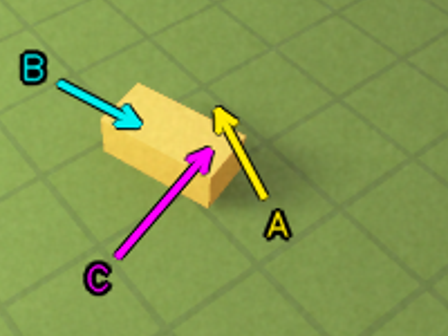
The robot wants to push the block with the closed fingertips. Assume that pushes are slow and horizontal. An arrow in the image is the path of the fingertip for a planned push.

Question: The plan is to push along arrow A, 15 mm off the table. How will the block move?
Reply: It slides, and turns counterclockwise by about 45° (seen from above).
